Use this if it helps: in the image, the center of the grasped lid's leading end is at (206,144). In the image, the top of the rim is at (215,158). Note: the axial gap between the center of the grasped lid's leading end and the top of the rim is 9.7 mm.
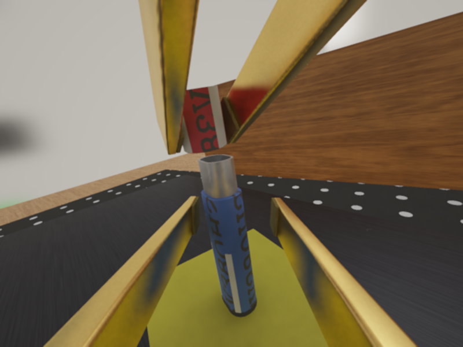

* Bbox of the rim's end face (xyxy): [198, 154, 233, 163]
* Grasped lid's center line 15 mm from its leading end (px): (200,117)
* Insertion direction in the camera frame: [0.14, 0.95, 0.28]
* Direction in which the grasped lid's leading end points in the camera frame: [0.14, 0.90, 0.41]
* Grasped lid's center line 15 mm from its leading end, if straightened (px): (201,117)
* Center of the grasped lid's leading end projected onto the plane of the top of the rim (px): (209,160)
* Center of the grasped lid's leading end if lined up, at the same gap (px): (212,142)

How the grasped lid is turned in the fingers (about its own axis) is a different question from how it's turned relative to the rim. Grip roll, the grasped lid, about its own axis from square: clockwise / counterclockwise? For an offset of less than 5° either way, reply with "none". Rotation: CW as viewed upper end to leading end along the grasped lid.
Clockwise

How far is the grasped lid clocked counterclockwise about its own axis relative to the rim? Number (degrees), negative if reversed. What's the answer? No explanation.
-26.9

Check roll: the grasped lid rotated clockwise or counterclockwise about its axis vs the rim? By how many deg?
26.9° clockwise

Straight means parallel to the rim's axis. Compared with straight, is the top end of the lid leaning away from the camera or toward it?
Toward

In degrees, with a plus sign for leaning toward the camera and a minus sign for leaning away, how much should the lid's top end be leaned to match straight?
-8.2°

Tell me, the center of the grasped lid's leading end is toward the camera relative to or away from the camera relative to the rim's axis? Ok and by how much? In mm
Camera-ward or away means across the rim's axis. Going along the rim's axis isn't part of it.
Hard to tell from this view: somewhere between 9.0 mm toward and 5.0 mm away. I'd look again from closer, or from another side.

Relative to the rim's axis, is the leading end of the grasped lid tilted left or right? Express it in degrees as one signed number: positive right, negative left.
+1.5

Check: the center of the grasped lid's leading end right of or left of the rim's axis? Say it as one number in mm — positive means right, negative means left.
-3.7

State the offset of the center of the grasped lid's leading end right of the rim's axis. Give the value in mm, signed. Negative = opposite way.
-3.7

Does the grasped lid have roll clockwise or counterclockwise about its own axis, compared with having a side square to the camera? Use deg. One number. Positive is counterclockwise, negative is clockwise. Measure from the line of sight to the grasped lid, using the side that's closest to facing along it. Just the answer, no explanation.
-5.5
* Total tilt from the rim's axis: 8.3°
